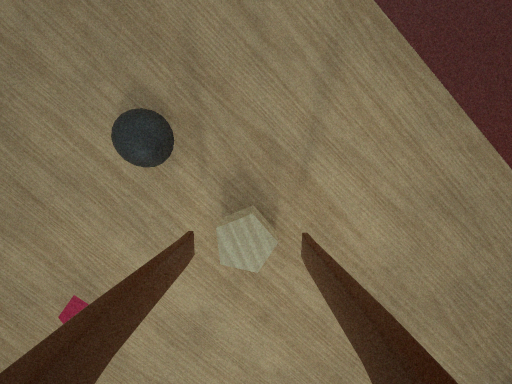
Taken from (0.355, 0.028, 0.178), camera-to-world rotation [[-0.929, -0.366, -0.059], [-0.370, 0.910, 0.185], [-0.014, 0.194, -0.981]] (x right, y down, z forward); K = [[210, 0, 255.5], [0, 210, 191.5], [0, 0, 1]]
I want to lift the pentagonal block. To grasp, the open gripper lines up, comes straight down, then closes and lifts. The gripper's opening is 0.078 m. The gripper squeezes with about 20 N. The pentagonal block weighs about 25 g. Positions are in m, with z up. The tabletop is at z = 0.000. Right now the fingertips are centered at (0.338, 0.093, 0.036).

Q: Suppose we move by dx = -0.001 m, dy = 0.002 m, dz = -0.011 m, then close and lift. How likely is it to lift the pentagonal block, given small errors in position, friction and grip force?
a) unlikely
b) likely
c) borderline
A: c

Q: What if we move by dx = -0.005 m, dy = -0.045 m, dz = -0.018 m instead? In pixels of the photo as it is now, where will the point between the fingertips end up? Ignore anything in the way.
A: (275, 186)

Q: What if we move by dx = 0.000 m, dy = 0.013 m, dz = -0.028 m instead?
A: (243, 243)

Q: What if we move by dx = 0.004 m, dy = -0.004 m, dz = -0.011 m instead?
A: (245, 231)
